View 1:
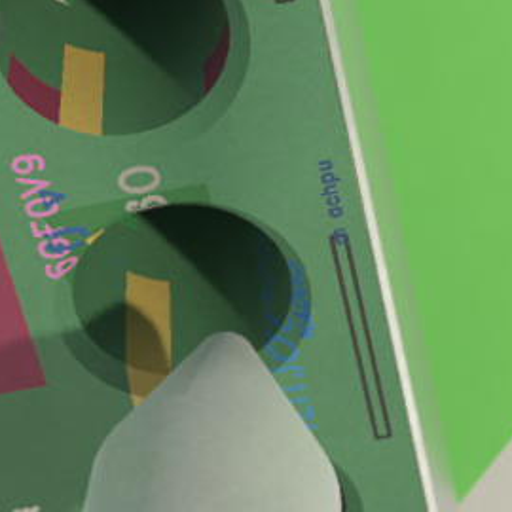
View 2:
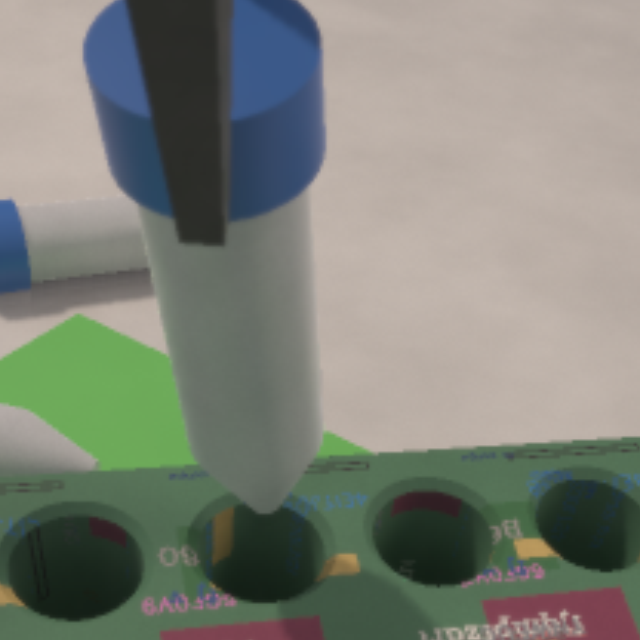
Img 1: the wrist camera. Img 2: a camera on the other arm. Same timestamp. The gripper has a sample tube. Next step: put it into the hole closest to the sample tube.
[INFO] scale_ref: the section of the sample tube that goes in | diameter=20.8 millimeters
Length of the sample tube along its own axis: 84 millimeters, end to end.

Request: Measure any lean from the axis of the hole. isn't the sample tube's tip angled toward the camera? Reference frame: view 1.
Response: no
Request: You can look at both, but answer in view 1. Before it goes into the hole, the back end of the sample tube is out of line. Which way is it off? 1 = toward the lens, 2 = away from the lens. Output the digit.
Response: 1
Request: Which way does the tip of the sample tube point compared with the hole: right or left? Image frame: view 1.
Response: Right
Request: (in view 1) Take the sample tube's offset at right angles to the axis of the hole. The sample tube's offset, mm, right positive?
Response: 3.9 mm
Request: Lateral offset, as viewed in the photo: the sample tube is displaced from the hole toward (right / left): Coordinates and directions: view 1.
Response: Right
